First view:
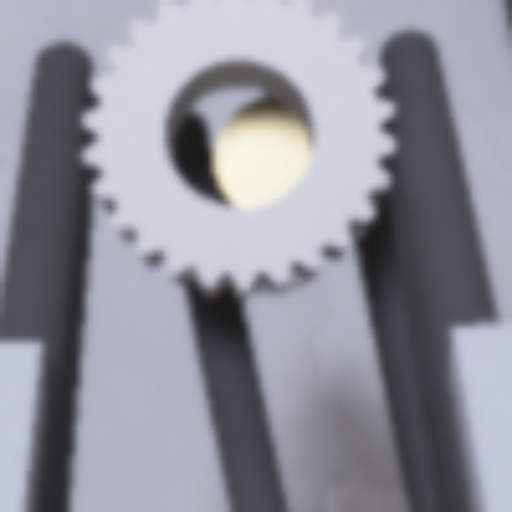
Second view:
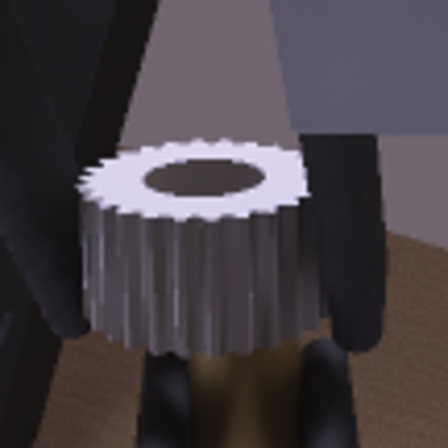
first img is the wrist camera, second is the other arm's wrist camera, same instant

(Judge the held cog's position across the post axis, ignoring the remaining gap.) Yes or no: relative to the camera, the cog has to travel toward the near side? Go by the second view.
Yes
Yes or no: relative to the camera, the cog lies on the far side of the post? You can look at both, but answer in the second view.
Yes
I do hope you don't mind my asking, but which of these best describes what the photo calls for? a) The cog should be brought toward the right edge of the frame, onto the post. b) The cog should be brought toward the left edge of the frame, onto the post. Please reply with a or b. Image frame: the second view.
a
